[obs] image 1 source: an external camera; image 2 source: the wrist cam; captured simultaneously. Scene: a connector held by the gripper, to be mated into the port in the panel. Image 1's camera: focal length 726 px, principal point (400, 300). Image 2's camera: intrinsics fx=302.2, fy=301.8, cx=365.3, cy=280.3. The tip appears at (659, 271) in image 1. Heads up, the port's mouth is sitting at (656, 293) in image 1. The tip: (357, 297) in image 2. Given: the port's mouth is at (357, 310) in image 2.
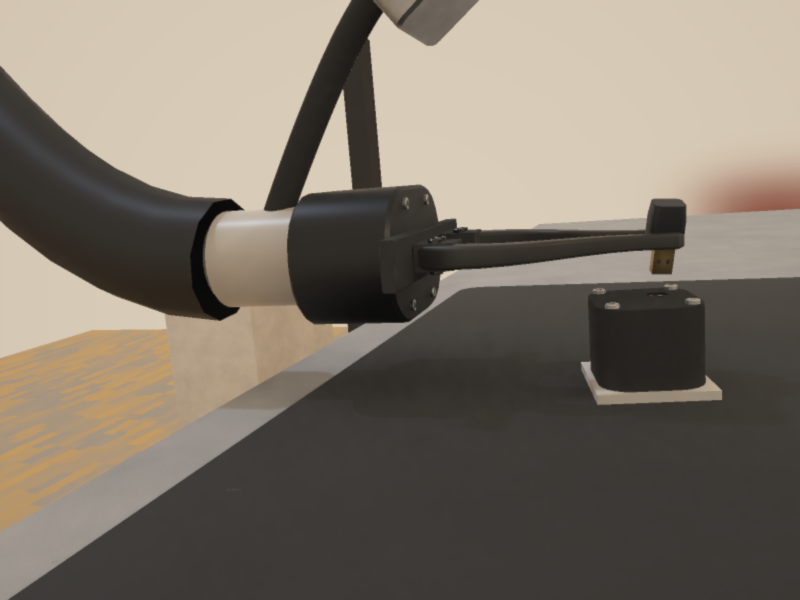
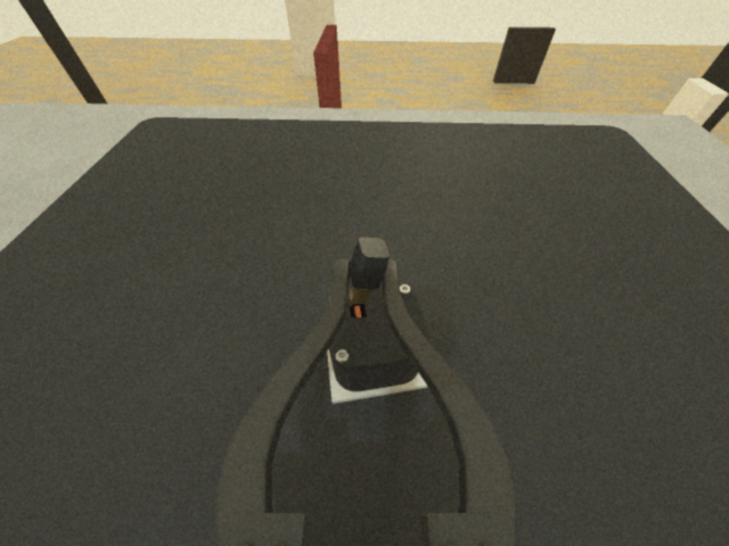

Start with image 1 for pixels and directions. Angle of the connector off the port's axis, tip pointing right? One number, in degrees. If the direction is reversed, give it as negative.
-8
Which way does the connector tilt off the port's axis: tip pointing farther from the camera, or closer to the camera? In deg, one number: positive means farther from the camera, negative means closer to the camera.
13
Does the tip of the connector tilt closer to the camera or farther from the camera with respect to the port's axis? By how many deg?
Farther, 13°
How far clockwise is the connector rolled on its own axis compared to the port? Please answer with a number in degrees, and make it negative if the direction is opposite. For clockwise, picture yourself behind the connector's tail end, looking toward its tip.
-1
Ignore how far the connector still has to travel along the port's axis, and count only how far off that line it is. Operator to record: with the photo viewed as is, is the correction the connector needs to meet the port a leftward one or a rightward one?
Leftward
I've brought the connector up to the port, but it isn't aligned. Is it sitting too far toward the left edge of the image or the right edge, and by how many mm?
The right edge, 1.4 mm
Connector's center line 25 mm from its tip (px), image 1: (667, 212)
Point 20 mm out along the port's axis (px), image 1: (655, 245)
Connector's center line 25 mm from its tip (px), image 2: (371, 255)
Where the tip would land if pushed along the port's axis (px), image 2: (358, 308)
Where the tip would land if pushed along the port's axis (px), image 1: (660, 293)
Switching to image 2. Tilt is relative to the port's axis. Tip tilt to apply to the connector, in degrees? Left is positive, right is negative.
-14°
